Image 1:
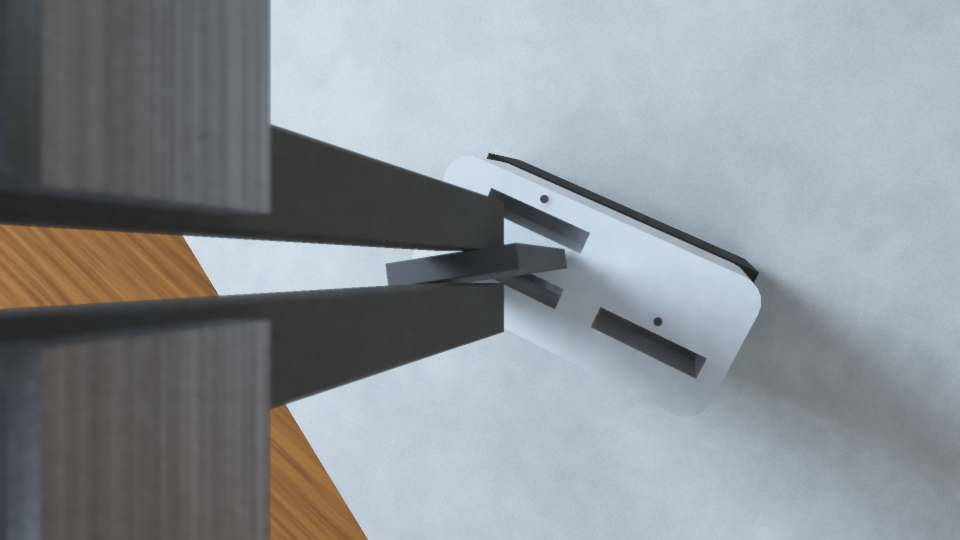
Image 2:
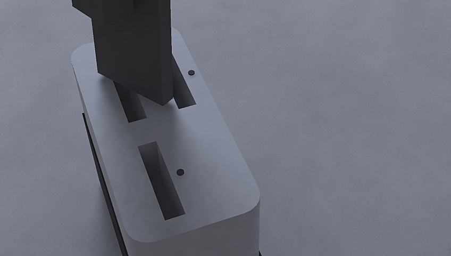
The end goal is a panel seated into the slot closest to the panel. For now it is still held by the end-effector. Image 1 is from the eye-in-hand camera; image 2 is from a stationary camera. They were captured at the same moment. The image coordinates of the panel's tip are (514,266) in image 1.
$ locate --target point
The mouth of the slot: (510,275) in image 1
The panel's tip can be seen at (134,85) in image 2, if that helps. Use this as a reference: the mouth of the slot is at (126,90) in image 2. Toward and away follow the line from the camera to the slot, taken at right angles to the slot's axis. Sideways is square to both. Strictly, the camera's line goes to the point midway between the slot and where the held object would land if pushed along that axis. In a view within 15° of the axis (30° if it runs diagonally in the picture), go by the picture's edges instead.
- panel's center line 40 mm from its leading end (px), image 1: (453,266)
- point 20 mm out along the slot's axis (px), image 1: (487,286)
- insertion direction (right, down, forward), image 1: [0.29, -0.11, 0.95]
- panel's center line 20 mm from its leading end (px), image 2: (130,28)
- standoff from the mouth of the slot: 1 mm
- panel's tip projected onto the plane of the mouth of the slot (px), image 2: (135,88)
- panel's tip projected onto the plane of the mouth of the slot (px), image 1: (515,265)
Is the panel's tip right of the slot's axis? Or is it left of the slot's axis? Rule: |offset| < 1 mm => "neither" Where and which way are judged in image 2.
right
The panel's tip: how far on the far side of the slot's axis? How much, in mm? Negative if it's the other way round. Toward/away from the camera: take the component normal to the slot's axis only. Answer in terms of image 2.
0
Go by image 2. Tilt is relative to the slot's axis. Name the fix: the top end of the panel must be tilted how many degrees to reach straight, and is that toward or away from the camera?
5 degrees toward the camera
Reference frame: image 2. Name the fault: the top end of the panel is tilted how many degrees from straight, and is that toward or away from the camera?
5 degrees away from the camera
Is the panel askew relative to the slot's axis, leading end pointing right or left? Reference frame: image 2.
left
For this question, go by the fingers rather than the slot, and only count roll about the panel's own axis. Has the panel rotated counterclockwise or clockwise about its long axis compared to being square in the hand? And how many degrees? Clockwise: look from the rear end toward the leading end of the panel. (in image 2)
counterclockwise, 8 deg
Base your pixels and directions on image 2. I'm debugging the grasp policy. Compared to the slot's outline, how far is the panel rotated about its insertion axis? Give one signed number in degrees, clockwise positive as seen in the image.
-34°
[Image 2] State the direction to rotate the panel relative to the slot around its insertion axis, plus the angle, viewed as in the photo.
clockwise, 34°
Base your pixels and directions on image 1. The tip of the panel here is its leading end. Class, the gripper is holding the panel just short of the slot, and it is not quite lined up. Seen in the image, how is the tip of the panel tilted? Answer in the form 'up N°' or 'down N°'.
down 6°
